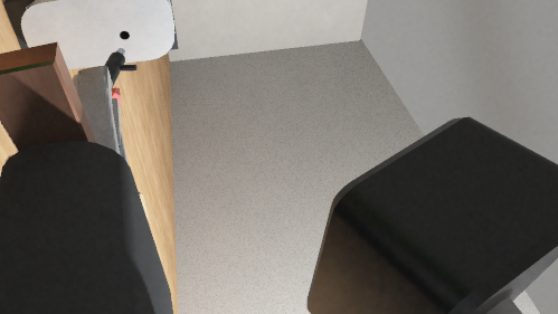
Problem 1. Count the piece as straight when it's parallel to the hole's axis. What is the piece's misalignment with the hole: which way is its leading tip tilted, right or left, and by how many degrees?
Right, 9.1 degrees
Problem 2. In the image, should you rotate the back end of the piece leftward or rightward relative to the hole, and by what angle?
Rightward, 9.1°
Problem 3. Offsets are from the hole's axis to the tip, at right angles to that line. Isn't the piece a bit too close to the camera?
Yes
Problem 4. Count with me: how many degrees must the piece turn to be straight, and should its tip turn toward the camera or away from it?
4.1 degrees, toward the camera.
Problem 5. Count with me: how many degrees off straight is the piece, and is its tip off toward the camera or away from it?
4.1 degrees, away from the camera.
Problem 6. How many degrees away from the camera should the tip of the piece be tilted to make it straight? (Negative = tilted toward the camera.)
-4.1°
